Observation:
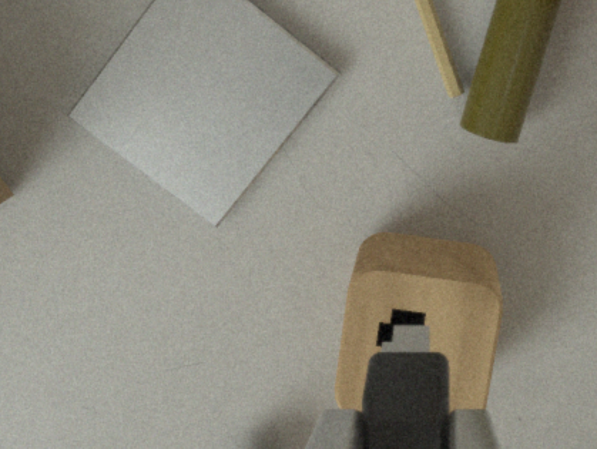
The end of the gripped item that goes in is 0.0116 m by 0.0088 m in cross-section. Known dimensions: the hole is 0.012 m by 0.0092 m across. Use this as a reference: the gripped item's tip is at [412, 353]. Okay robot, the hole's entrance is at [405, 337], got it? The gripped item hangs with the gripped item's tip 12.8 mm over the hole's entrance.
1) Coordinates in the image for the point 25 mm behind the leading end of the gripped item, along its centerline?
[406, 433]

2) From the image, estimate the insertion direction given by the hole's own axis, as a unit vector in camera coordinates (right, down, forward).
[0.00, -0.20, 0.98]

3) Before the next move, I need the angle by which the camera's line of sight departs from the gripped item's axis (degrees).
28.6°

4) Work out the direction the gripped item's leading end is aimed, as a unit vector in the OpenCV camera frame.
[0.00, -0.20, 0.98]

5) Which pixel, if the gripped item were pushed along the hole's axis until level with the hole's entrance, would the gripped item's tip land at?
[414, 322]

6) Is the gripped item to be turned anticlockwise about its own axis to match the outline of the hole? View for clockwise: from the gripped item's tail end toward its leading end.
No

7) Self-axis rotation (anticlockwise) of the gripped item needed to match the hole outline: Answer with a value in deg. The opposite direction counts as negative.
-8.4

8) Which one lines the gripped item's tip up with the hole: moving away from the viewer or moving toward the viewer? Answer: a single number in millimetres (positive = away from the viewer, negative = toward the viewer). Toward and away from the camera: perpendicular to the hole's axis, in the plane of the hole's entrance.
3.5

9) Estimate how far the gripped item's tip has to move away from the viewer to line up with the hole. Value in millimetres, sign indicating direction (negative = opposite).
3.5
